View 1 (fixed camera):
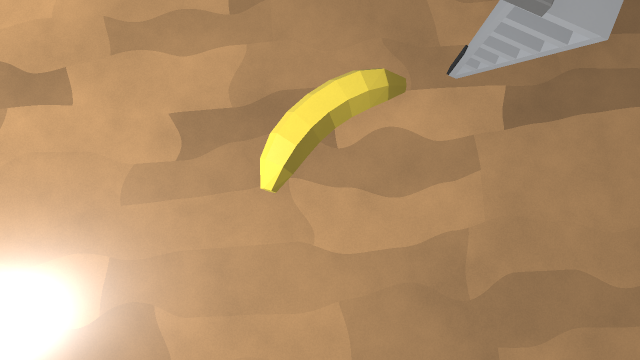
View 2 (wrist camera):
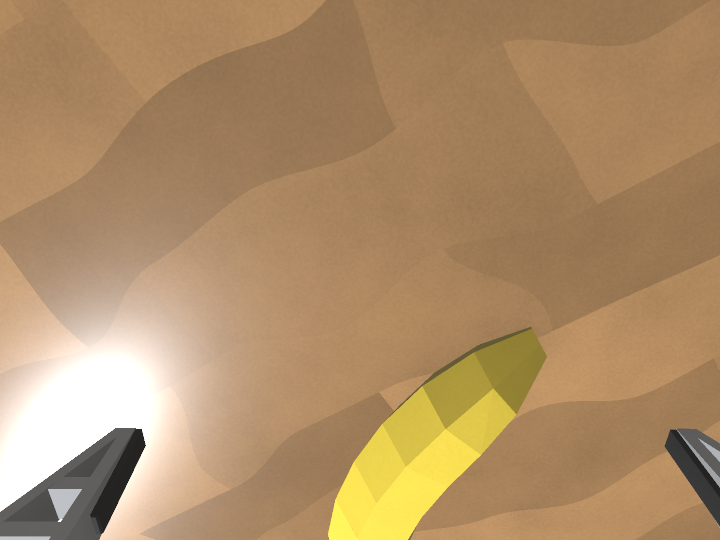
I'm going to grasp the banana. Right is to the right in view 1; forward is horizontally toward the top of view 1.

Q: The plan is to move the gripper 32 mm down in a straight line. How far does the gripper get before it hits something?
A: All the way
